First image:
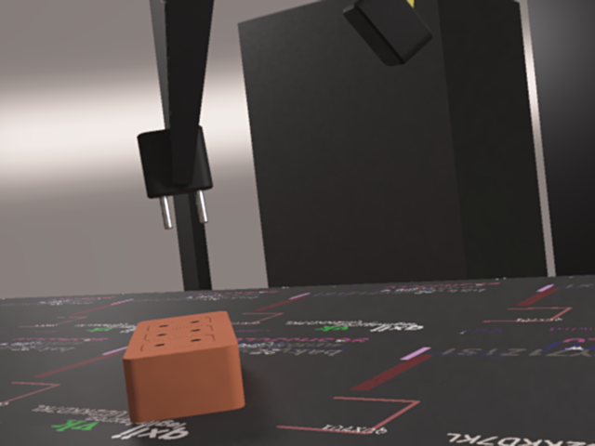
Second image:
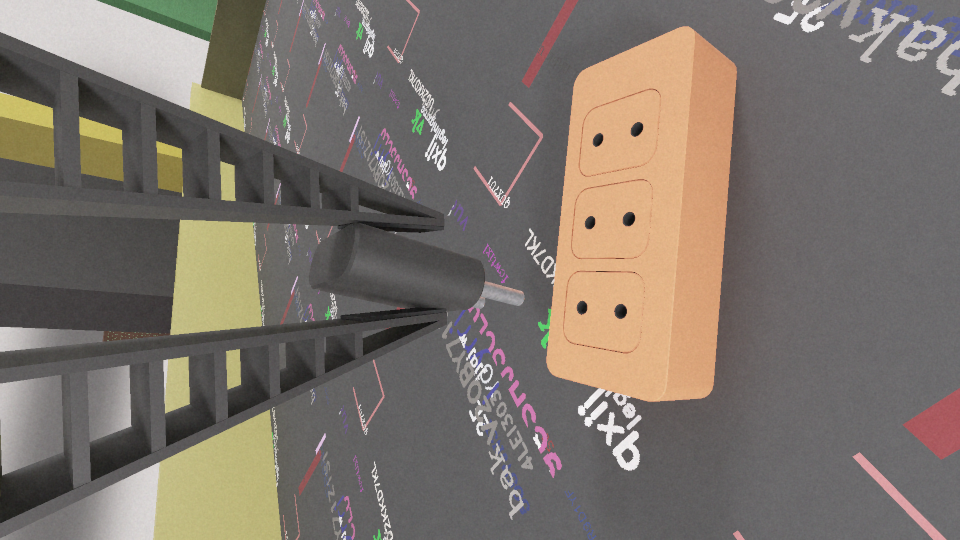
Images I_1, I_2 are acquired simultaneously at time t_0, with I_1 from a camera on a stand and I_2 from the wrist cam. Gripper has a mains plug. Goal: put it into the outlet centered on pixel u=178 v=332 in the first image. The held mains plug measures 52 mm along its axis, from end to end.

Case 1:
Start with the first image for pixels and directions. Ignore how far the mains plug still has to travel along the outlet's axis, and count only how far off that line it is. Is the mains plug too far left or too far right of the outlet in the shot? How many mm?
Right, 11.2 mm
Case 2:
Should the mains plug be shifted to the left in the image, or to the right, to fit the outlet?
It should be shifted to the left.
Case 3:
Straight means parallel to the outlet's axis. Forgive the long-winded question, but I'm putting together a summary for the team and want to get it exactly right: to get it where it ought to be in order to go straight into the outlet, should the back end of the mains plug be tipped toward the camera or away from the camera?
Toward
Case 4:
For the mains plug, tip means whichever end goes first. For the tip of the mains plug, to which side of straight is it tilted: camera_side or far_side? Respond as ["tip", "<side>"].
["tip", "camera_side"]
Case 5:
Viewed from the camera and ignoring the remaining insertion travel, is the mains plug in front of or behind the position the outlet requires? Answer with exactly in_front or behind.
in_front
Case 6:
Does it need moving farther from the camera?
Yes.
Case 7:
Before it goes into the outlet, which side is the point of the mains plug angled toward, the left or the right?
It's angled toward the right.
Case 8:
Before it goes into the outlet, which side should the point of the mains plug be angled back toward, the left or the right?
It should be angled back toward the left.
